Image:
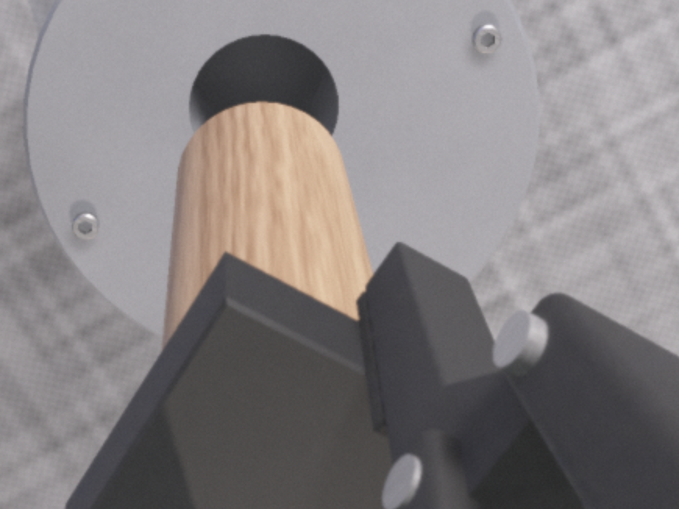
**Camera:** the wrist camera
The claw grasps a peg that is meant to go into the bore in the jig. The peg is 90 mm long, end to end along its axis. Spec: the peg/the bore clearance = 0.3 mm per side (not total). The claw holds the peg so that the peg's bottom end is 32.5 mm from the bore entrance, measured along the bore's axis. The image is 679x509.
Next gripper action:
Shift the peg 2.1 mm to the right and 3.7 mm toward the viewer. Then guide it straight in.
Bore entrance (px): (263, 107)
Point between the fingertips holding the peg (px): (304, 436)
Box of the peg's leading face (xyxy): [177, 103, 345, 258]
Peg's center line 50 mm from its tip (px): (273, 322)
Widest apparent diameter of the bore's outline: 150 px
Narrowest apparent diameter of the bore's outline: 143 px
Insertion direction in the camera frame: [-0.02, -0.27, 0.96]
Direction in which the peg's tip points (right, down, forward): [-0.01, -0.30, 0.95]
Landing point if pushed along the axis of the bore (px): (255, 126)
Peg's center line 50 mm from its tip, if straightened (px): (274, 311)
